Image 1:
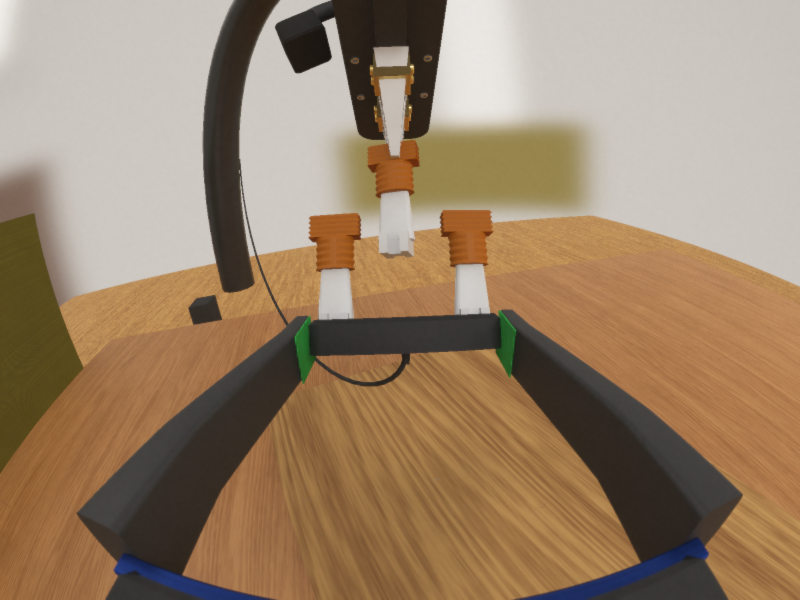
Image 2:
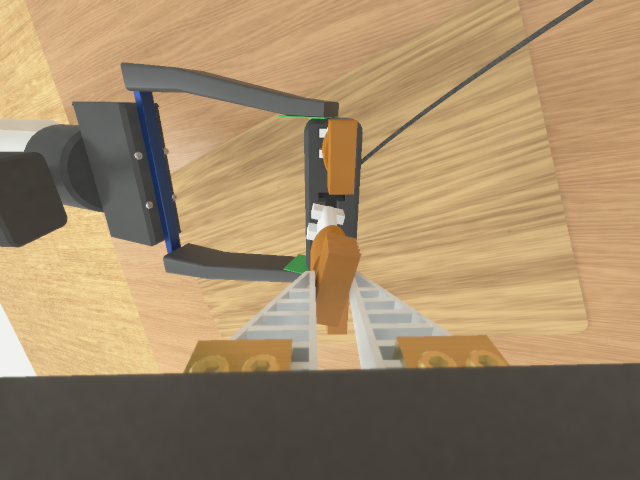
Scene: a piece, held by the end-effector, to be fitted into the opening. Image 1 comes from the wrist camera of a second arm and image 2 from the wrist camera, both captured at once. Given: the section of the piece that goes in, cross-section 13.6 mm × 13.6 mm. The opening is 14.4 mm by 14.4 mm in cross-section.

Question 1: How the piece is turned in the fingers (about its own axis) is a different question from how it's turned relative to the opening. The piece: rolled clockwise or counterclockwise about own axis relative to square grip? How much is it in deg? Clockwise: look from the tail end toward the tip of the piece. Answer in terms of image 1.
clockwise, 13°
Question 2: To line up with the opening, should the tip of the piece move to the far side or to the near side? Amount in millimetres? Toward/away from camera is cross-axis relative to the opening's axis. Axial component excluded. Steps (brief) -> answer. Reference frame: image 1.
Image 1: tip at (397, 254), opening at (404, 317)
Image 2: tip at (324, 219), opening at (331, 205)
Let g be the gap along the axis, d the offset away from image 1's camera, and s the offset to the right in image 1
s ≈ -2.3 mm
In image 1 it looks 29.5 mm out along the axis: 1.0 g - 0.04 d = 29.5
In image 2 it looks -4.5 mm across the axis (right is positive): 0.97 d - 0.23 s = -4.5
Solving: g = 29.3 mm, d = -5.2 mm
Final answer: far side, 5.2 mm
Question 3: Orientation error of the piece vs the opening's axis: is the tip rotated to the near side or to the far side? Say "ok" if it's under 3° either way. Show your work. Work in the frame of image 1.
Tip at (397, 254)
50 mm back along its center line: (393, 160)
If it were straight, that would be at (393, 160)
The difference has a component of 0.0 px to the far side
At about 0.92 px/mm, that's 0.0 / 0.92 = 0.0 mm
Its tail end leans asin(0.0 / 50) = 0° that way
Final answer: ok
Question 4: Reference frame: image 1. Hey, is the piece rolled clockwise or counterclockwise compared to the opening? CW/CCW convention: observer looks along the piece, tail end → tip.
clockwise
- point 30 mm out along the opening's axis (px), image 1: (402, 255)
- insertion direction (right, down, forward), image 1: [0.04, 0.99, -0.09]
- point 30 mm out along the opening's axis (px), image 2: (335, 225)
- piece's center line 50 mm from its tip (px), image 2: (331, 277)
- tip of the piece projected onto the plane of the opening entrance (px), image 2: (322, 201)
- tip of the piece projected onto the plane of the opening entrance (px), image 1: (399, 317)
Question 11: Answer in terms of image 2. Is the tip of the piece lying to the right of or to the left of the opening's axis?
left
